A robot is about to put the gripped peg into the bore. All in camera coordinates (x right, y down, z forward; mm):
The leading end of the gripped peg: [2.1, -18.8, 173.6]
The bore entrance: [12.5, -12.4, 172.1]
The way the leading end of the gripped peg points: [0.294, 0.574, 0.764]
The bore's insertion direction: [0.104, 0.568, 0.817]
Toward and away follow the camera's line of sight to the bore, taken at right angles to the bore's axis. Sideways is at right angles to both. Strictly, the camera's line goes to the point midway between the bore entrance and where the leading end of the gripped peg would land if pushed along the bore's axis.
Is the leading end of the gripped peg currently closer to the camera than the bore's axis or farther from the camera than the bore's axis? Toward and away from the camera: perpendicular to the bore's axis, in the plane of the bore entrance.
Farther
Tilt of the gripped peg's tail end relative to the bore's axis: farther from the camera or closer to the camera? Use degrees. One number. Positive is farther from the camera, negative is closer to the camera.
3
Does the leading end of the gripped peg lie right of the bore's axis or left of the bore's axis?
Left
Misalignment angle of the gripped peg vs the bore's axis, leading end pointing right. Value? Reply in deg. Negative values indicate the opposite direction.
11
